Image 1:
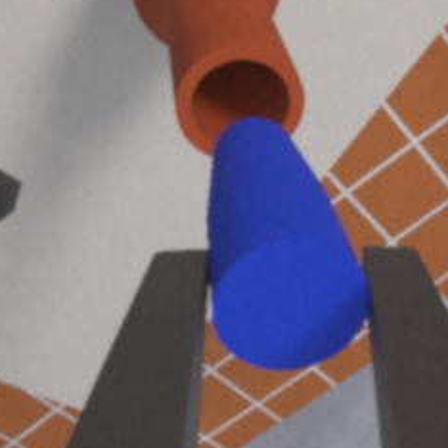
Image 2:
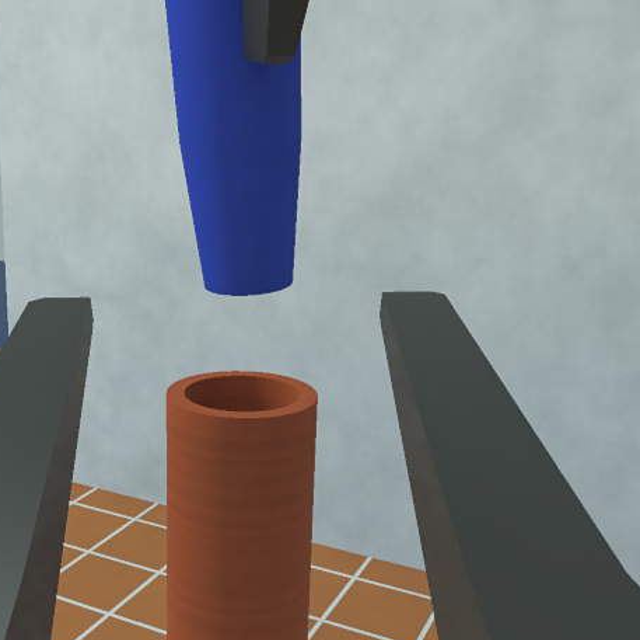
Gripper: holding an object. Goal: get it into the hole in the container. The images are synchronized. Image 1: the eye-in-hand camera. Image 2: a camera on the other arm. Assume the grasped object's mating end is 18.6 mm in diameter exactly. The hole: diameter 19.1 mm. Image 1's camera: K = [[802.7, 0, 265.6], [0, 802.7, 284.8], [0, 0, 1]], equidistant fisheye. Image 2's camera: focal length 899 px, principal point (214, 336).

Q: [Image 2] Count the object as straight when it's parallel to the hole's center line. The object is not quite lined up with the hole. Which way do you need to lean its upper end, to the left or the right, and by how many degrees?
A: To the right, 4.3°
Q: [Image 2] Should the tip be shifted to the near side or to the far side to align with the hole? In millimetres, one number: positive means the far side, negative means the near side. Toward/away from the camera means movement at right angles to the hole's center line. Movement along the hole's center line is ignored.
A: 0
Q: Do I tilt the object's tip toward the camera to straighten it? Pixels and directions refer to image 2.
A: Yes.
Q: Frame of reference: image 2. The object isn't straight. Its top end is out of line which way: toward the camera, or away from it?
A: toward
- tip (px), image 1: (253, 155)
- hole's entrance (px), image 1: (240, 105)
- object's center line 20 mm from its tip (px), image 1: (267, 210)
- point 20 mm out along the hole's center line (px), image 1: (254, 157)
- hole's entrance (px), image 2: (241, 392)
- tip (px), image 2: (248, 283)
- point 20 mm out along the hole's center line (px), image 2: (244, 272)
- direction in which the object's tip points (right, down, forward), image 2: [0.07, 0.95, 0.31]
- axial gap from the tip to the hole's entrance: 18 mm
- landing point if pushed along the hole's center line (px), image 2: (246, 392)
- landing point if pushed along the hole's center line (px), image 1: (240, 109)
